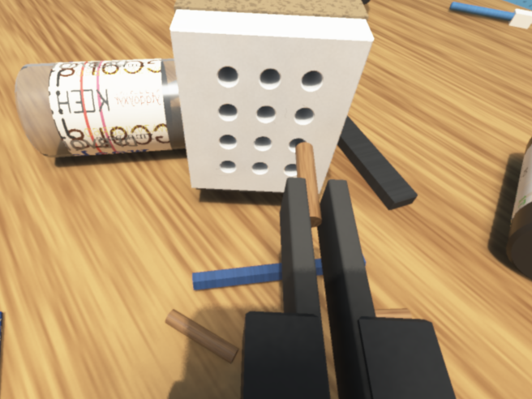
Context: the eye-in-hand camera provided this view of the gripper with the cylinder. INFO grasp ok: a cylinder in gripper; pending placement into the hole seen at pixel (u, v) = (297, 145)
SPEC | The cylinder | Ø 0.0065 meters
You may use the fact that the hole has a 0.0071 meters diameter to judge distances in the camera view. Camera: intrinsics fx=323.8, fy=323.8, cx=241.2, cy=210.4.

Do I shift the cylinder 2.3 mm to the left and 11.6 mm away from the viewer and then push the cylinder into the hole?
No. Swing the cylinder's tail end 2° toward the viewer, pivoting on its tip. Then make that move, and guide it straight in.
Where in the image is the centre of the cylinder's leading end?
[304, 148]
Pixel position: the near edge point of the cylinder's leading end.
[303, 142]
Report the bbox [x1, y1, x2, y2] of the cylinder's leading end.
[295, 142, 313, 155]
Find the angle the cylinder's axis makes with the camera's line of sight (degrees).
45°
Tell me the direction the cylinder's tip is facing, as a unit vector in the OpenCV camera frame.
[0.04, -0.82, 0.57]
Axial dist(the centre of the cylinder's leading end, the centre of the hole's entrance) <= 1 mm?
No
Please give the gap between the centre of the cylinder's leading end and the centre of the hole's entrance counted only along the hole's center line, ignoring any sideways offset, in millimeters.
15.3 mm
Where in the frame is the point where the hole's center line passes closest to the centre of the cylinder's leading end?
[300, 171]
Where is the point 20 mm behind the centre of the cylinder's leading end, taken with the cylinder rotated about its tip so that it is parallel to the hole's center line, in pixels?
[308, 190]
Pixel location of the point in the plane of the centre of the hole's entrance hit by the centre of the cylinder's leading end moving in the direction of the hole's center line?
[300, 122]
